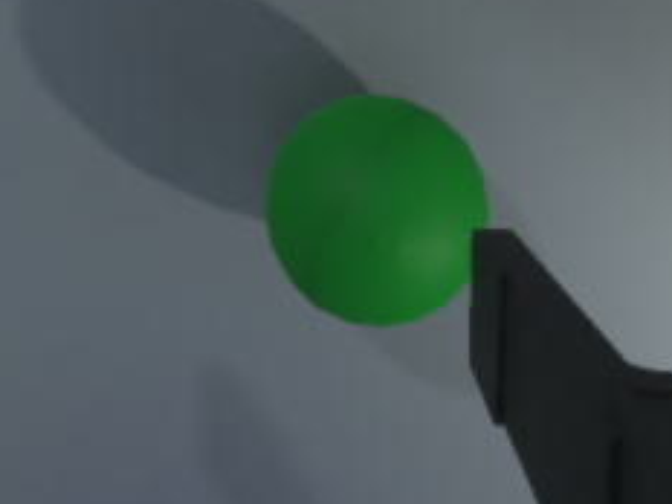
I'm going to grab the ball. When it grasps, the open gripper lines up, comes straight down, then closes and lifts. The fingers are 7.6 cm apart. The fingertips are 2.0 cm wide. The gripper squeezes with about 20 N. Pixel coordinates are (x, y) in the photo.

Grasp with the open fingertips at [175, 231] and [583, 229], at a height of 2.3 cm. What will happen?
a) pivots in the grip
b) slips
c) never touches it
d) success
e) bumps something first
d
